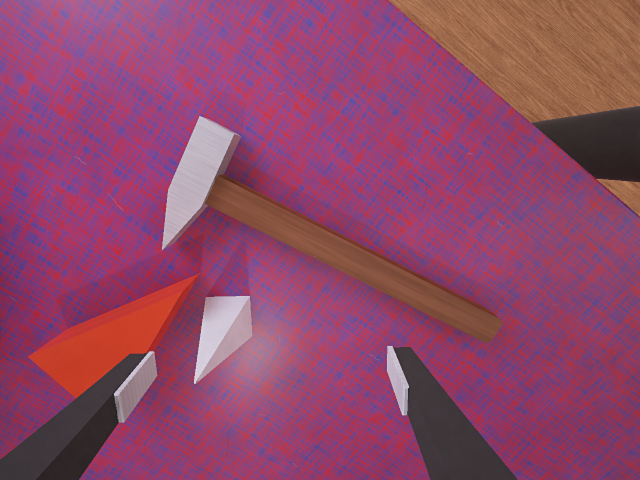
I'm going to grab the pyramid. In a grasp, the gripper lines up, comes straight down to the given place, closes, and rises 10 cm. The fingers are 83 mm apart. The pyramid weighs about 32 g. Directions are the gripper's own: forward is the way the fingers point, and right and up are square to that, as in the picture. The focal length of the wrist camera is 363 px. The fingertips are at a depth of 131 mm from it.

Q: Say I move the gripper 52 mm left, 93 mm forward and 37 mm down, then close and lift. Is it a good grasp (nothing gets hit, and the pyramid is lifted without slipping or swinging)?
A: No.

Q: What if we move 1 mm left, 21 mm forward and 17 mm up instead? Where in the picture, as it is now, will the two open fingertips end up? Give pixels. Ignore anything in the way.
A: (171, 297) and (376, 292)

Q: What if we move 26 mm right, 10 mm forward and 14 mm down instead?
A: (238, 380) and (447, 375)

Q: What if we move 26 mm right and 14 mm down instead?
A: (231, 395) and (455, 389)

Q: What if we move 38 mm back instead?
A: (94, 444) and (415, 435)

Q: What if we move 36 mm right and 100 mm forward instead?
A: (281, 273) and (412, 270)

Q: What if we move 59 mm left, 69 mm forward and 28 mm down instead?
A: (108, 341) and (257, 338)

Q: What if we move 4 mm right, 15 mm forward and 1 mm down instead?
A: (183, 344) and (389, 340)

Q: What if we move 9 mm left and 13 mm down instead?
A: (134, 396) and (360, 390)
